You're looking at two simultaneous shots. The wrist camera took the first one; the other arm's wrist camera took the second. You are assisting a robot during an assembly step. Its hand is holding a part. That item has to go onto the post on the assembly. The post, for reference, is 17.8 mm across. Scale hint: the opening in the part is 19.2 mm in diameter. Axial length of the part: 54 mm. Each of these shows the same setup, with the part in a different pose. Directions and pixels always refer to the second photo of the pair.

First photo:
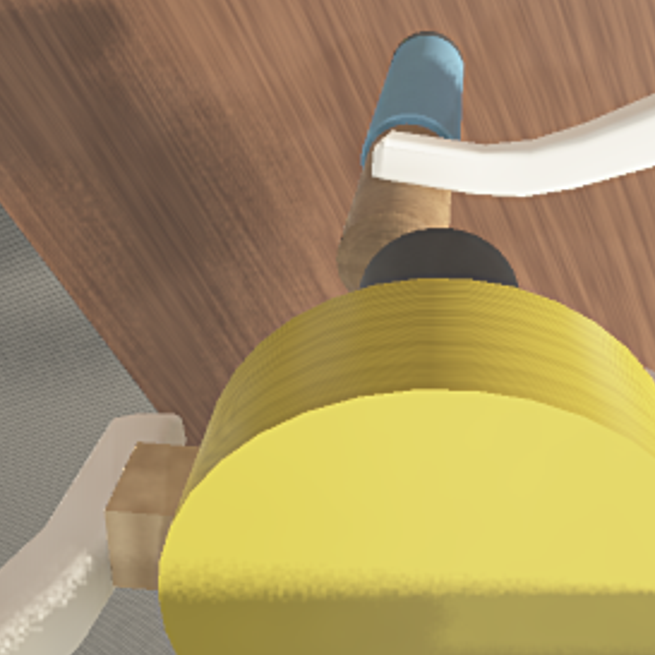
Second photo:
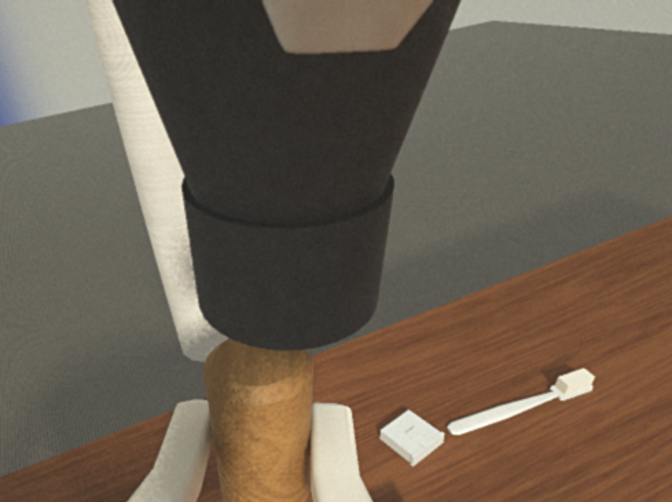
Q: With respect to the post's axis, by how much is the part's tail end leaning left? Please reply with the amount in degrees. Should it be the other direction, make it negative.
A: 0
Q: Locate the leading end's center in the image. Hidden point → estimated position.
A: (287, 293)

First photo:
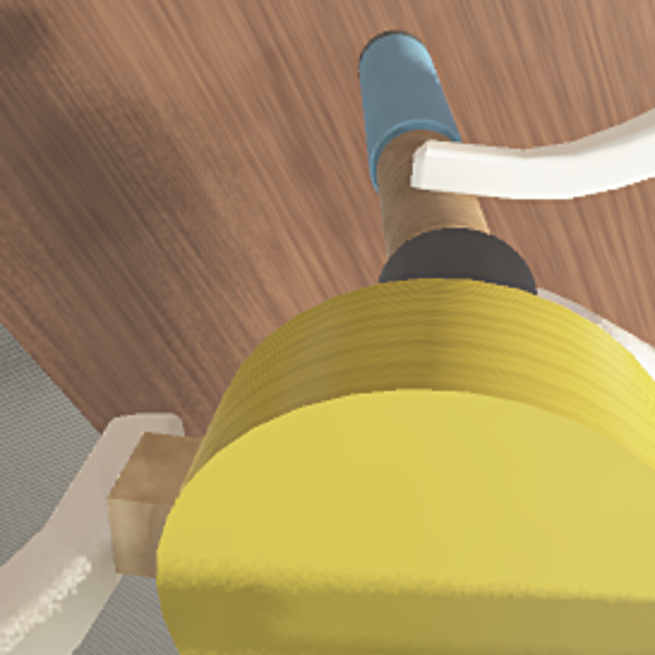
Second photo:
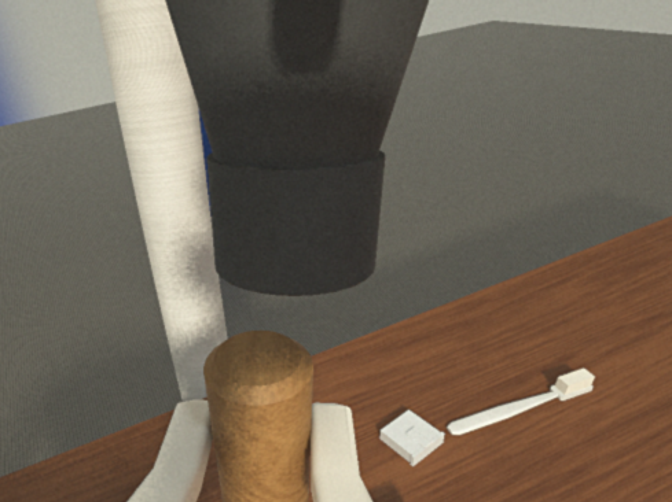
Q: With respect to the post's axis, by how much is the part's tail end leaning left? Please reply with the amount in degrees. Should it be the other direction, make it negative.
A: -1
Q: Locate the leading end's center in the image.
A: (294, 265)

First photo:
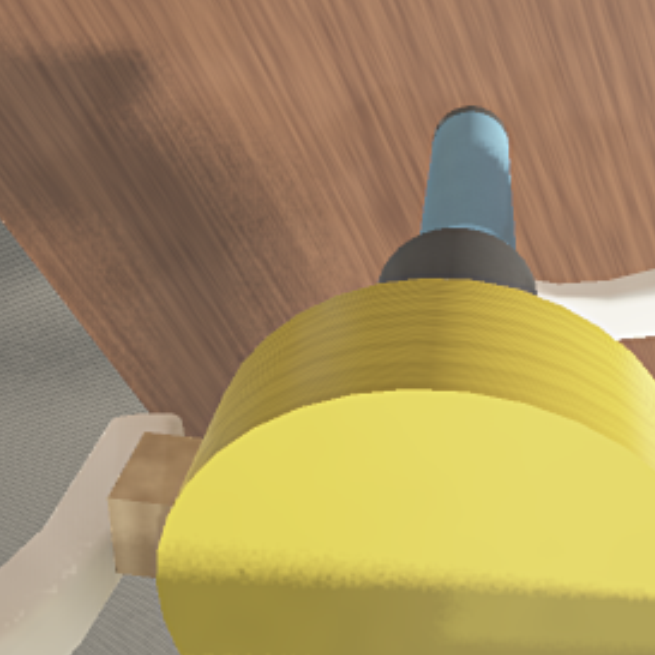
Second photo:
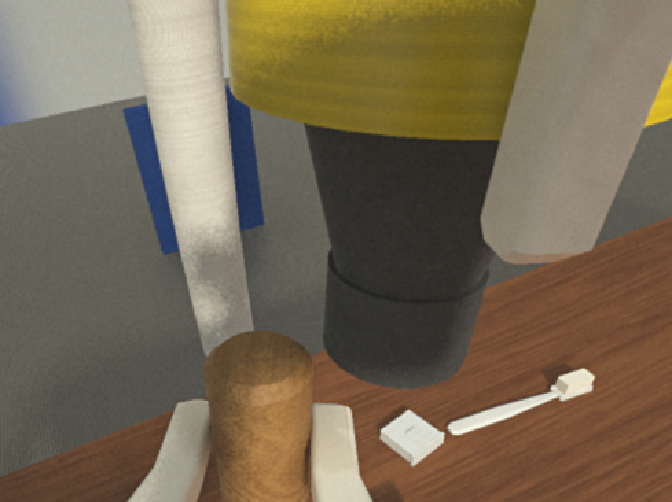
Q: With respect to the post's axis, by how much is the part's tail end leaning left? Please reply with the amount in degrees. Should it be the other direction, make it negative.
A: 0
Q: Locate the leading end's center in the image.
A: (392, 342)

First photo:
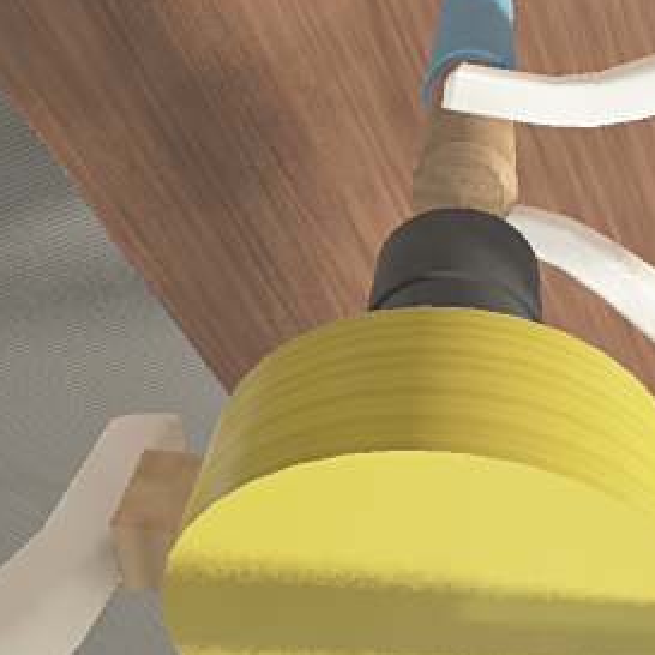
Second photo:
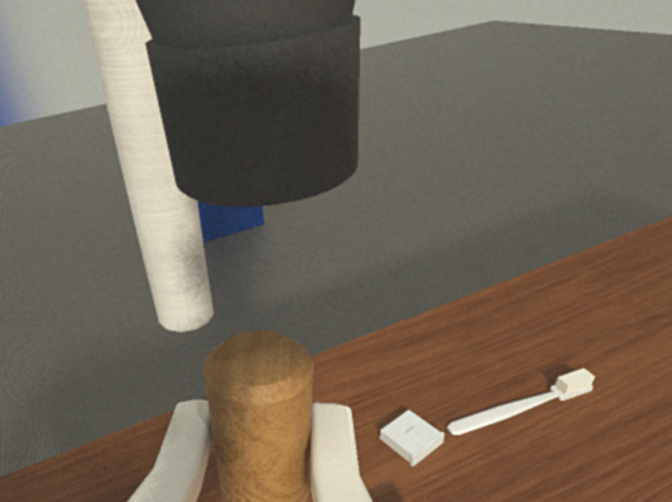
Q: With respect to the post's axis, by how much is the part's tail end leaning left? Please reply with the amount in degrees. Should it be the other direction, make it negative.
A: 4
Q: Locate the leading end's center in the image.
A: (266, 170)

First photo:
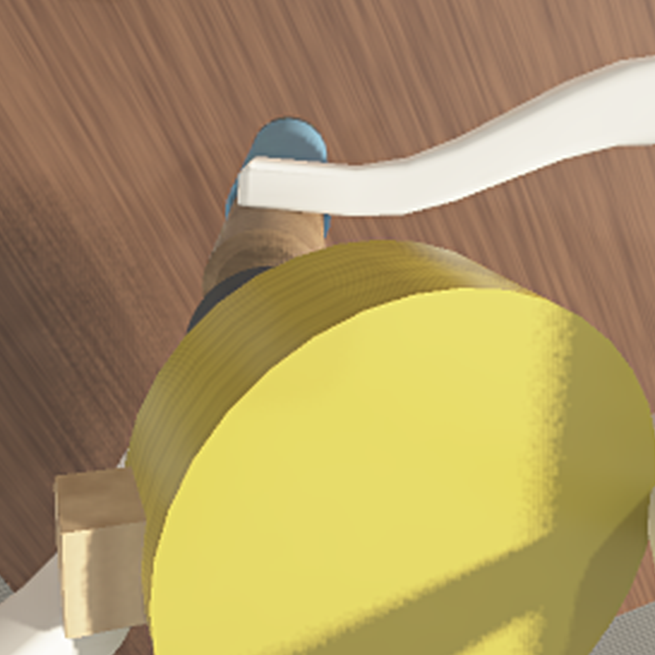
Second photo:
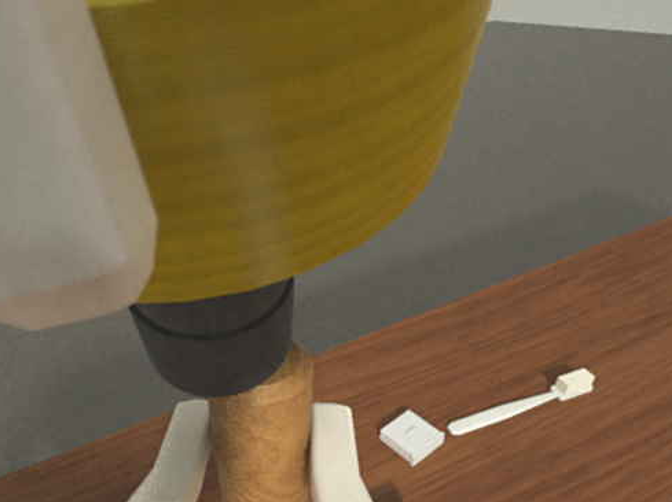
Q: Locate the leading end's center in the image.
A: (219, 333)

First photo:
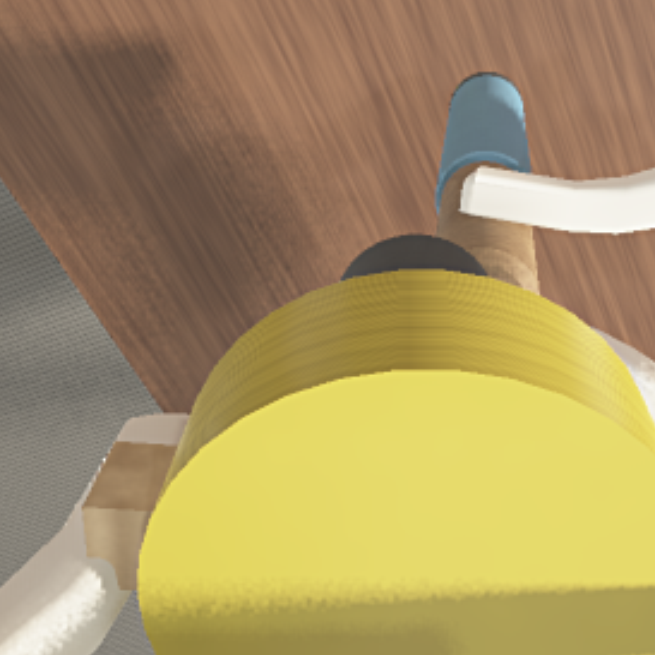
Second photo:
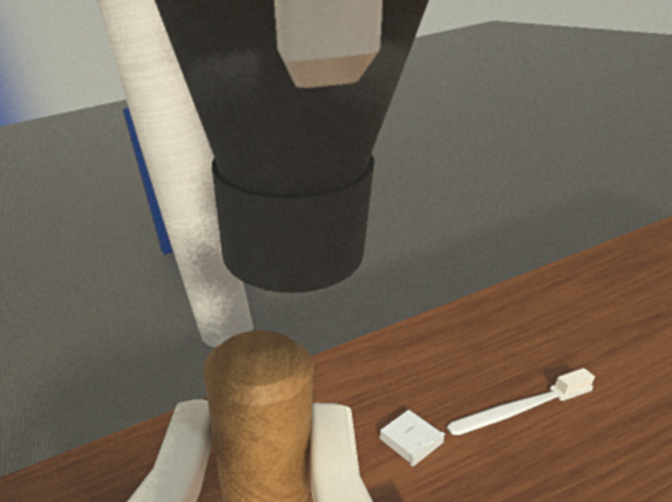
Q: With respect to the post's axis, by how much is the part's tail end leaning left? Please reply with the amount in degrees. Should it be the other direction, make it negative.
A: 0
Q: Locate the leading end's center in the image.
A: (292, 250)
